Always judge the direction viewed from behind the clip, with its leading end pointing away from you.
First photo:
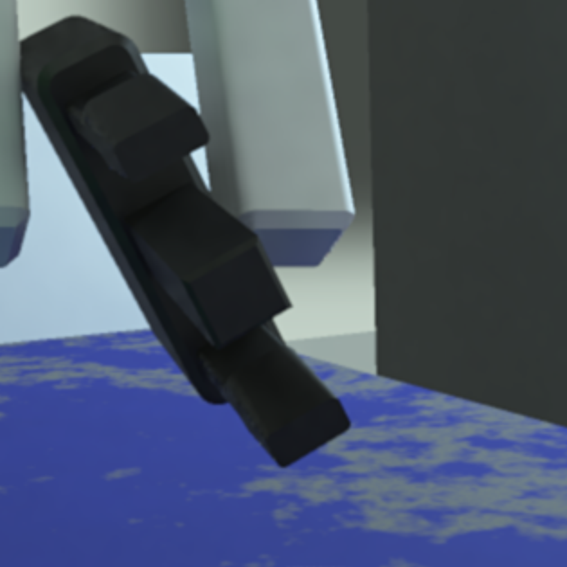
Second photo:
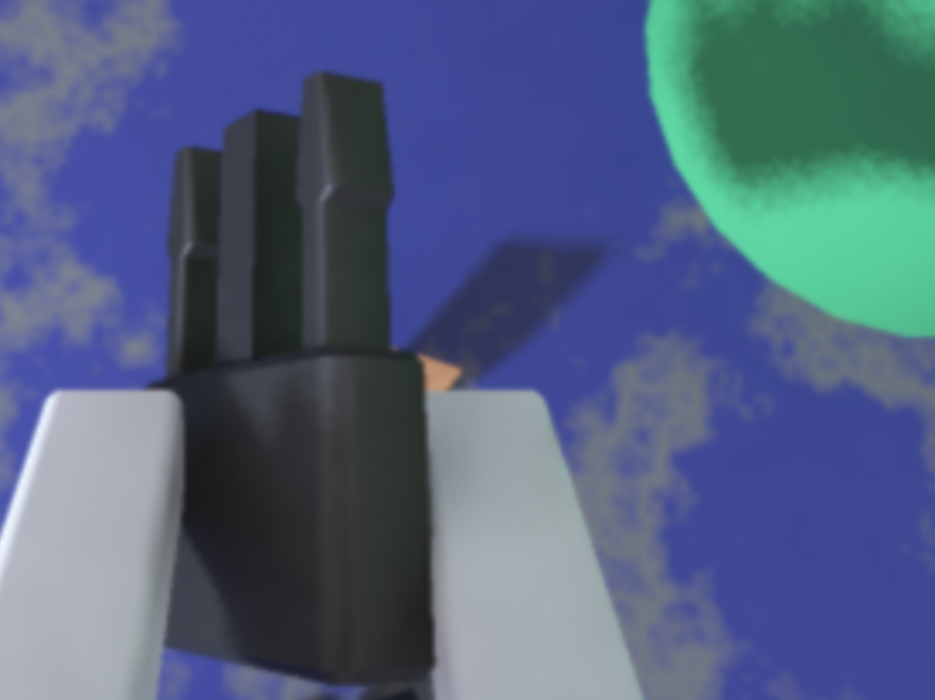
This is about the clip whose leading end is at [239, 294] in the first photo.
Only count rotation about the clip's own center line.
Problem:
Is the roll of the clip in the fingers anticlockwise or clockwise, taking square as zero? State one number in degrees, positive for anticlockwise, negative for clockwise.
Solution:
-30
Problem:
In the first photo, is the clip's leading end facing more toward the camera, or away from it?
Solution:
Toward
